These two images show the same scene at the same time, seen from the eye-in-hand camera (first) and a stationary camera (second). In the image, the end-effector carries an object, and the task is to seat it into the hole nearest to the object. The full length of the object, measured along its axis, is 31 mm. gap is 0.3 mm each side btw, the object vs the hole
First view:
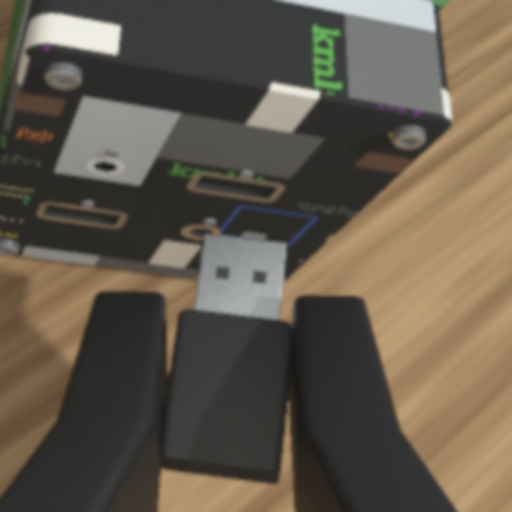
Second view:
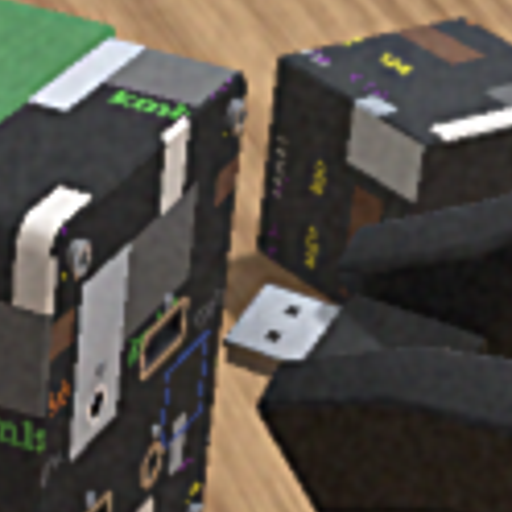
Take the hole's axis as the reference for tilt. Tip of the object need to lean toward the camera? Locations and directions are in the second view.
Yes
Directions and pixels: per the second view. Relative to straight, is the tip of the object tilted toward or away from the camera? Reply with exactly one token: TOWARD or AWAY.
AWAY
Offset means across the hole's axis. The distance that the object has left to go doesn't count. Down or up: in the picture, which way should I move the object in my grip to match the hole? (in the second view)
down
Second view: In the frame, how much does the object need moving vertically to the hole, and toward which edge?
4.9 mm, toward the bottom edge
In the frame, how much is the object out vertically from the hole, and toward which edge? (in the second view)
4.9 mm, toward the top edge
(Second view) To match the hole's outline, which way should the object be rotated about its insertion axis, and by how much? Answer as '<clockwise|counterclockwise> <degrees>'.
clockwise 16.8
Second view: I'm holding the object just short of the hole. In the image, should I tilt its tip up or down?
Down
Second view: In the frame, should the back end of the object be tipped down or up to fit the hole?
up
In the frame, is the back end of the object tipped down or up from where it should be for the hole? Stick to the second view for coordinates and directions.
down
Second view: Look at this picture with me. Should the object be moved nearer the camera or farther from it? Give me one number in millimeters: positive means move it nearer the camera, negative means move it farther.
-3.0 mm
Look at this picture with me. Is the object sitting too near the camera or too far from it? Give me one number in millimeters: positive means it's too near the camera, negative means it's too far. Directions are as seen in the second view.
+3.0 mm
